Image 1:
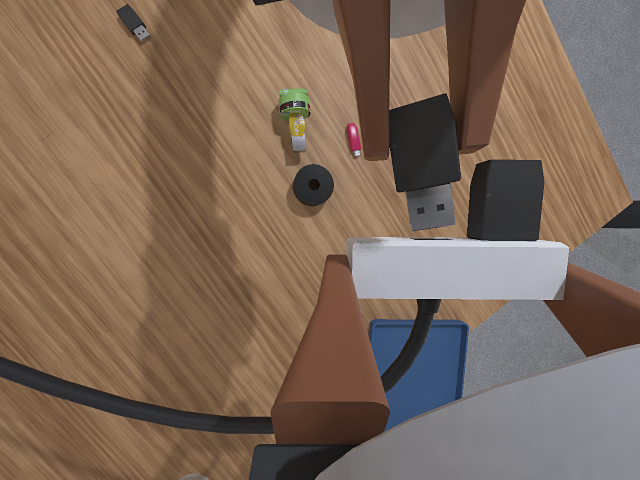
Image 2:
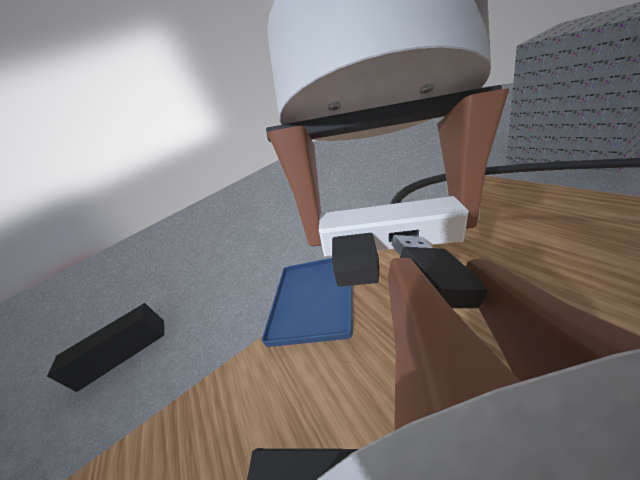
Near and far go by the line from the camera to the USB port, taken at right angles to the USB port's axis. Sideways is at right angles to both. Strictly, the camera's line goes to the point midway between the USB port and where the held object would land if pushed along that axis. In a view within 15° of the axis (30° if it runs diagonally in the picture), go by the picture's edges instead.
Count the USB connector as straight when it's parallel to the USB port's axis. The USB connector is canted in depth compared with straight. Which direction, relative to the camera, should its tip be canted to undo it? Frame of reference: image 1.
Toward the camera
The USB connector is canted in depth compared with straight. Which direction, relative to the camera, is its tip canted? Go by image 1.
Away from the camera
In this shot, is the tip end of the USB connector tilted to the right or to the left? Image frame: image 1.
It's tilted to the right.
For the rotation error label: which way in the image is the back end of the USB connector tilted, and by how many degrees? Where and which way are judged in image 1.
Left, 10°
